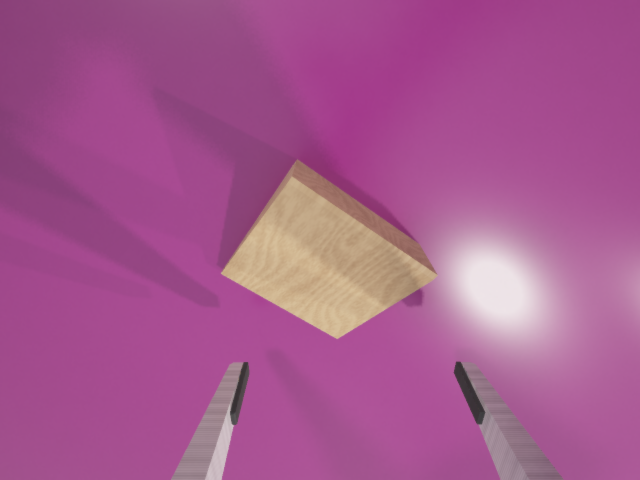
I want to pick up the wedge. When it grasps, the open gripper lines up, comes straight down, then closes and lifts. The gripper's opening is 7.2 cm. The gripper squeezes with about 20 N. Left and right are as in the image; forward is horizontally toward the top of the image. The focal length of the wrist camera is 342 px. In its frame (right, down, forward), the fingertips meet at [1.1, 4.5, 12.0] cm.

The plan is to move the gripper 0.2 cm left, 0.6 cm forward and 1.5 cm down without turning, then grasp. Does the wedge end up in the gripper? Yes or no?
No

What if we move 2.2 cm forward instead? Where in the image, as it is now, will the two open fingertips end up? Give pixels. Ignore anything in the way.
[243, 316] and [465, 316]

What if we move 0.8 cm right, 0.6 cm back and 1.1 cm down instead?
[277, 358] and [463, 357]
